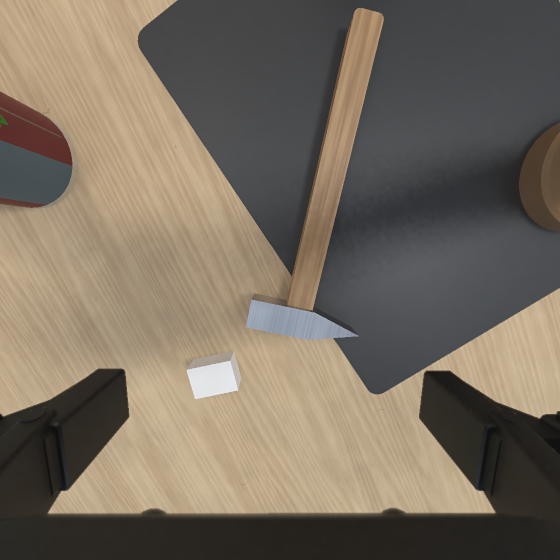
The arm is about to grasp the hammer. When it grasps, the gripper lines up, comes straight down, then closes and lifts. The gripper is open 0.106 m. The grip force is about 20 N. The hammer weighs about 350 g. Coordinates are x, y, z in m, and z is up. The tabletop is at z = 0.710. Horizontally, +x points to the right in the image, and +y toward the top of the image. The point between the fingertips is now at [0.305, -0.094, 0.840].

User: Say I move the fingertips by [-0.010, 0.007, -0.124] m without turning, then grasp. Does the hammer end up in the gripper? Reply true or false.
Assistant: true

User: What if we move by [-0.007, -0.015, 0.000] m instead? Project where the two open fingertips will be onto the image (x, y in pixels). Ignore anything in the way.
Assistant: [113, 431] and [398, 432]

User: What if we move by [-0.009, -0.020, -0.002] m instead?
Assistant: [113, 437] and [389, 437]

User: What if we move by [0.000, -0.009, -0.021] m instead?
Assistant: [157, 383] and [392, 384]

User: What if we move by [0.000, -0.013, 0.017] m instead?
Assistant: [99, 468] and [448, 468]

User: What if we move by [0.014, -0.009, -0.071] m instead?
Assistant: [215, 338] and [377, 340]

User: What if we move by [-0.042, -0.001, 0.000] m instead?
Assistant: [11, 398] and [306, 399]

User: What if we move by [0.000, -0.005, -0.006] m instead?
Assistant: [139, 395] and [410, 396]

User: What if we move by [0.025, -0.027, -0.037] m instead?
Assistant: [223, 398] and [423, 399]
